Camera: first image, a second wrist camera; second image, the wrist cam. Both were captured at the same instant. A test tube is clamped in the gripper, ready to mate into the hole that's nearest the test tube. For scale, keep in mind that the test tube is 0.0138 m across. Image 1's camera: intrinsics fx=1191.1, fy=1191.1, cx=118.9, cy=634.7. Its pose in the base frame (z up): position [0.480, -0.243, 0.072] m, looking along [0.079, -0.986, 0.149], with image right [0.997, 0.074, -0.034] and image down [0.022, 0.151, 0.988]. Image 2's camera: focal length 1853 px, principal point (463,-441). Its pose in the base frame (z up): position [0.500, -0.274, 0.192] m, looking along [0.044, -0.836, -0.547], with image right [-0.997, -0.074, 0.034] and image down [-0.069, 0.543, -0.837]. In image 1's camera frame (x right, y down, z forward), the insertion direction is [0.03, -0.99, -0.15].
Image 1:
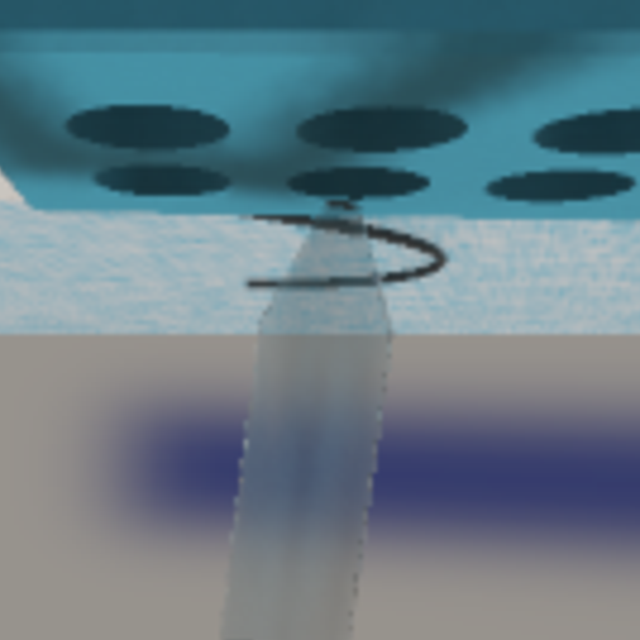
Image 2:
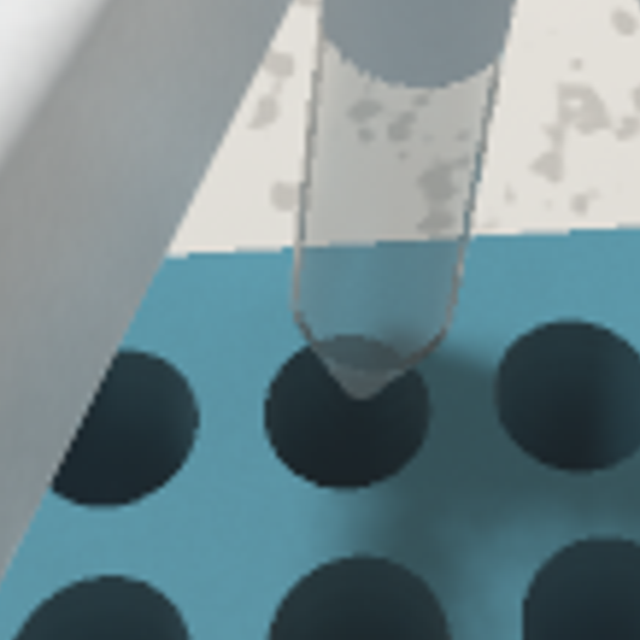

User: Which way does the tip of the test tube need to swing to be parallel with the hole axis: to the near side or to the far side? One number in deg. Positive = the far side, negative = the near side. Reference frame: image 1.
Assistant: -2.4
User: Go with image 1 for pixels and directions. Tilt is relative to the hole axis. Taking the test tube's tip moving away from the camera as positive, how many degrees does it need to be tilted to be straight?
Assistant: -2.4°
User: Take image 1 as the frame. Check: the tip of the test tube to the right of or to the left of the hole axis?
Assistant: Left
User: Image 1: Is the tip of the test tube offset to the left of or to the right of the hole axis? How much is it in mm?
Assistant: Left, 1.3 mm
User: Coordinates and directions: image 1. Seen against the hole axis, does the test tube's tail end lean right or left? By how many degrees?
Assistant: Left, 4.3°
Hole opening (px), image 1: (357,184)
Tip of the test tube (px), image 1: (342,204)
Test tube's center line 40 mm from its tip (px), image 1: (290,590)
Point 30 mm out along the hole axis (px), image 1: (338,483)
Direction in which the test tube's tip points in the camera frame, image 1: [0.12, -0.99, -0.12]
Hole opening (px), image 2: (347,409)
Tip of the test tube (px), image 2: (360,379)
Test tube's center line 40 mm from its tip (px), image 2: (406,73)
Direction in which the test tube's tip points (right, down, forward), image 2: [-0.12, 0.82, 0.57]
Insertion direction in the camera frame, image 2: [-0.03, 0.84, 0.55]
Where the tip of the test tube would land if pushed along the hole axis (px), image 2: (360,391)
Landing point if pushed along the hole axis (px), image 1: (343,187)
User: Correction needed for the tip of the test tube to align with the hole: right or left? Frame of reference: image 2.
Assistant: Left
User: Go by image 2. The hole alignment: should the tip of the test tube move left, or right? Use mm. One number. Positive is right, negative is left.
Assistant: -1.1
